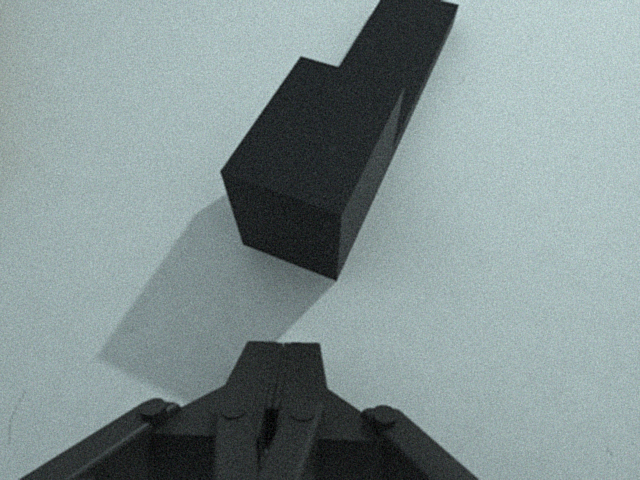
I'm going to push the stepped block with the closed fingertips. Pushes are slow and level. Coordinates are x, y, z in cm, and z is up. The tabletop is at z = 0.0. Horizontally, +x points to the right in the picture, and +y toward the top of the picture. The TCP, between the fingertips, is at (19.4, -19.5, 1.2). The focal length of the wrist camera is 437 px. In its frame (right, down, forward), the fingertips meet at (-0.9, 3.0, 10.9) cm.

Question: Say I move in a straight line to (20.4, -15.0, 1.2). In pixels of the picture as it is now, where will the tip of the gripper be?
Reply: (322, 210)

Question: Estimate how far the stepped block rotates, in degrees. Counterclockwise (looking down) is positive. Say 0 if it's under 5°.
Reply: 0

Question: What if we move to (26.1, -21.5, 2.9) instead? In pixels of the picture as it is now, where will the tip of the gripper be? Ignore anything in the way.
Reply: (619, 437)
